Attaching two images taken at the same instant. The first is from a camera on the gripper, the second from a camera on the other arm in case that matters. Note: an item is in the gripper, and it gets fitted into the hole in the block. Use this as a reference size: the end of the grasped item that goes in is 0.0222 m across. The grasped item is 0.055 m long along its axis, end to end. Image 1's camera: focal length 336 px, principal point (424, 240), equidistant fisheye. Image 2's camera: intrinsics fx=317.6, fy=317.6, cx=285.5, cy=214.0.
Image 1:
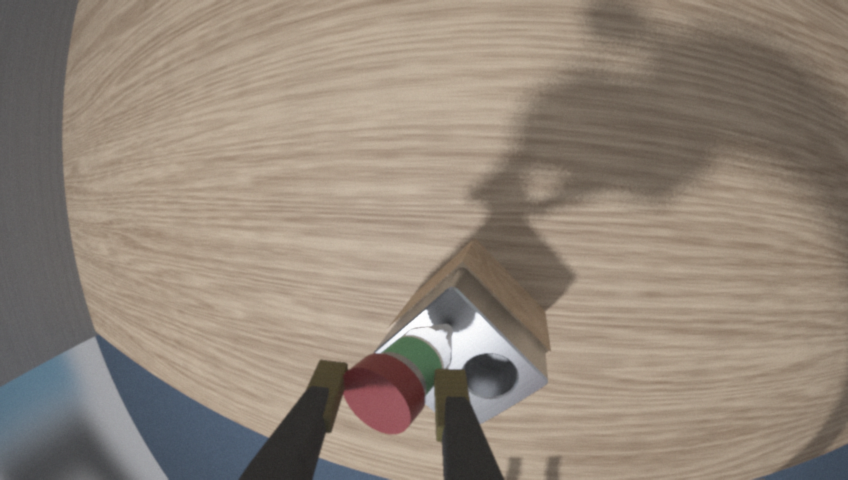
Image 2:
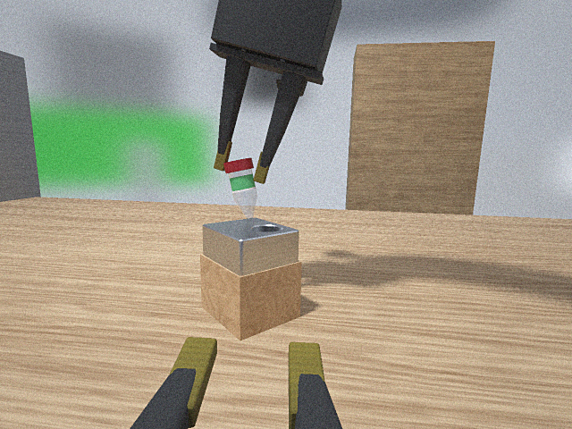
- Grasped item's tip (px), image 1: (447, 329)
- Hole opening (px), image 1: (489, 377)
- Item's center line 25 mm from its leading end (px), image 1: (419, 357)
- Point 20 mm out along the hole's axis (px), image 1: (484, 404)
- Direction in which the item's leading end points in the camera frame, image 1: [0.47, -0.21, 0.86]
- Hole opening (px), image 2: (266, 228)
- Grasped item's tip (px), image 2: (250, 218)
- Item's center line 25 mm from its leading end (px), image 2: (244, 192)
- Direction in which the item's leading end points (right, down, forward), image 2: [0.20, 0.97, 0.15]
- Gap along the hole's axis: 2.8 mm
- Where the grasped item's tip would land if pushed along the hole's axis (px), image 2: (250, 221)
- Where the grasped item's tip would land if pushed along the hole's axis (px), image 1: (448, 326)
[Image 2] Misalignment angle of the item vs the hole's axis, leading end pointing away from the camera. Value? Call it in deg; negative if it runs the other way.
-3
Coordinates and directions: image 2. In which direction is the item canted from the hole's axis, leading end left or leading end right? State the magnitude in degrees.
Right, 12°
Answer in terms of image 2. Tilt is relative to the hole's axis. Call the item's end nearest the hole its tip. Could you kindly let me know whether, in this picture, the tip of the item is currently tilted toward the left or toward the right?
The tip is tilted toward the right.
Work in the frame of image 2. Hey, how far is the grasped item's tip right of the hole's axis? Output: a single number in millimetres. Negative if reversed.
-14.7
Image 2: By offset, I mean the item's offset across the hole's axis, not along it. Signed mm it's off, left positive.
14.7 mm
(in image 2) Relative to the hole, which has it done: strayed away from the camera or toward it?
away
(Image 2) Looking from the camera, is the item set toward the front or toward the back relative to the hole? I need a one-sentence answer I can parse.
It is set toward the back.
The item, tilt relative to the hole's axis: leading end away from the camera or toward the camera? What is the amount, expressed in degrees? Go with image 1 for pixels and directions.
Toward, 2°
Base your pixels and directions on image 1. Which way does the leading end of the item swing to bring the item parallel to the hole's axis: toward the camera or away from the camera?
Away
